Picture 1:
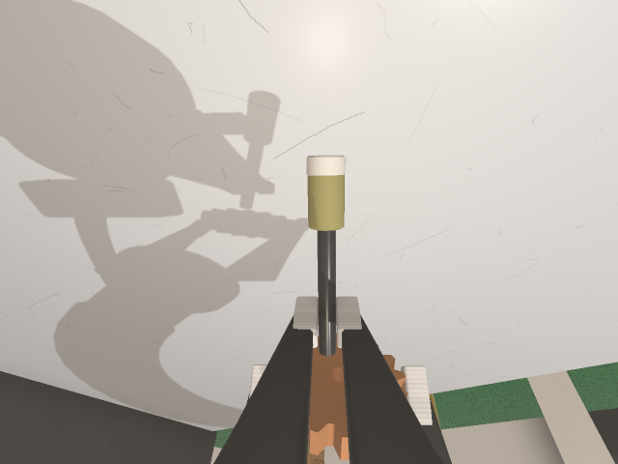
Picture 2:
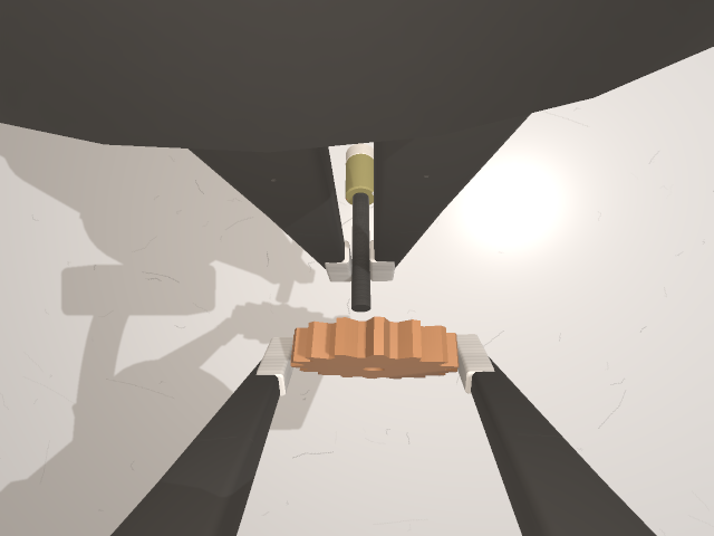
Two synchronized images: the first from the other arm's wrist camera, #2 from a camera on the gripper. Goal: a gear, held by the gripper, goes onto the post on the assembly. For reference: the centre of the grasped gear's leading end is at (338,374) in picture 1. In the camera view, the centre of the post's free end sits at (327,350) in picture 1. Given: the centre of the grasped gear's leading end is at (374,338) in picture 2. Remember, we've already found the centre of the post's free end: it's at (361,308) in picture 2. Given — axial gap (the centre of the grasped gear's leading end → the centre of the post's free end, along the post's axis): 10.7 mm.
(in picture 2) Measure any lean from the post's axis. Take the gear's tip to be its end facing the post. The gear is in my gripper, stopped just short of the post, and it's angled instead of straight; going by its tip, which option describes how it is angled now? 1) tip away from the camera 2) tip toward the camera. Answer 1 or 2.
2
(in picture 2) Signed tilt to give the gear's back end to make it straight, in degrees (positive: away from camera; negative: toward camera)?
-6°
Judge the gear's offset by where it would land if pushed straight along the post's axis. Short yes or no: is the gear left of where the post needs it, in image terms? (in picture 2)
No
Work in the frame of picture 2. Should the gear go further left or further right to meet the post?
left
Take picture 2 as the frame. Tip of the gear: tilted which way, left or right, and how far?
2° to the right
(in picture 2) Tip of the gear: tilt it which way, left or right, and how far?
2° to the left
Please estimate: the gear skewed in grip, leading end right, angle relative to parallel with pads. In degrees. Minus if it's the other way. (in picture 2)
2
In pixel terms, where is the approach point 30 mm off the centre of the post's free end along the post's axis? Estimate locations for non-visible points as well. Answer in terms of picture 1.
(328,416)
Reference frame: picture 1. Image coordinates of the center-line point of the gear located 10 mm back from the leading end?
(337,394)
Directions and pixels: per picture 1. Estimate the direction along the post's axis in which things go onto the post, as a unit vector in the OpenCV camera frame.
[-0.02, -0.98, -0.19]
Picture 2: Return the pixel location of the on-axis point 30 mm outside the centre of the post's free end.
(361,399)
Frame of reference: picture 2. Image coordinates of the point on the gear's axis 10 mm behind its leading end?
(373,369)
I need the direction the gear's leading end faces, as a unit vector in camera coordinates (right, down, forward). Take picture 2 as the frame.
[0.03, -0.91, 0.41]
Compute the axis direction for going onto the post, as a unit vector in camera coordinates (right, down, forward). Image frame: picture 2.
[-0.01, -0.86, 0.51]
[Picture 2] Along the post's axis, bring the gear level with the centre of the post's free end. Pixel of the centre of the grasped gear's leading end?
(373,308)
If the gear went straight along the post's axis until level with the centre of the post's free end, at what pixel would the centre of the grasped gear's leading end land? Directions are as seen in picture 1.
(338,350)
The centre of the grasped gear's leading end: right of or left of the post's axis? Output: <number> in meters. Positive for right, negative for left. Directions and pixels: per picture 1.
0.0045
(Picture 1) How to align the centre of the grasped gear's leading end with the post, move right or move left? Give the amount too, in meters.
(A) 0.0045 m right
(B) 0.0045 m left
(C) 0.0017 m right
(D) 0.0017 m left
B
